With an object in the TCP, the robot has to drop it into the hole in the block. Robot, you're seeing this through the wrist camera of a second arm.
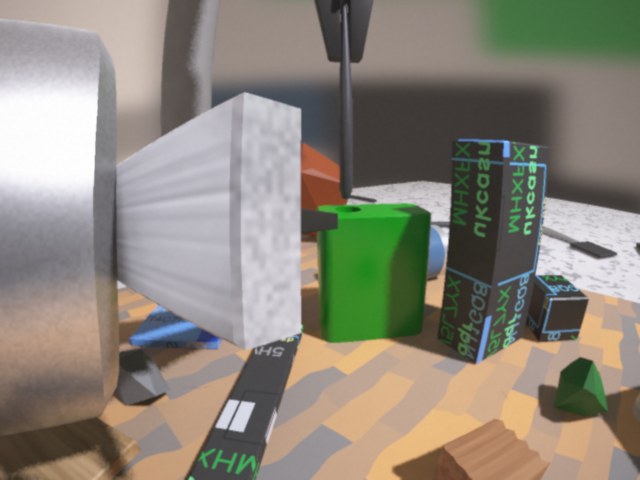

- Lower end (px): (345, 198)
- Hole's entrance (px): (347, 209)
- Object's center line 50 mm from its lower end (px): (345, 85)
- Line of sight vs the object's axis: 85°
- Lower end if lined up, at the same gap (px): (347, 201)
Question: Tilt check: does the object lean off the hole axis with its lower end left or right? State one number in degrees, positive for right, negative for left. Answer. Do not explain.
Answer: -1
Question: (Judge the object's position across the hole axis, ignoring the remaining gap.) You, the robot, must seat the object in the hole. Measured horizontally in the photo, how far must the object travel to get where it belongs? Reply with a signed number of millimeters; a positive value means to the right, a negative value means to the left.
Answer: +1 mm
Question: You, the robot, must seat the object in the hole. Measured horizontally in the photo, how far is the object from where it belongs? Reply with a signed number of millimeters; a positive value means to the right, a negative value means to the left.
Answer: -1 mm
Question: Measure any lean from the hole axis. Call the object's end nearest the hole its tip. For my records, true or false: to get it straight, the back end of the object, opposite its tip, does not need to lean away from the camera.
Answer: True
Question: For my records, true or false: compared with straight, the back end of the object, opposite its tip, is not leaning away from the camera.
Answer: False
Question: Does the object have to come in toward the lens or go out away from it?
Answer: in
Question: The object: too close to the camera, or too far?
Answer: Too far
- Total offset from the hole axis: 9 mm
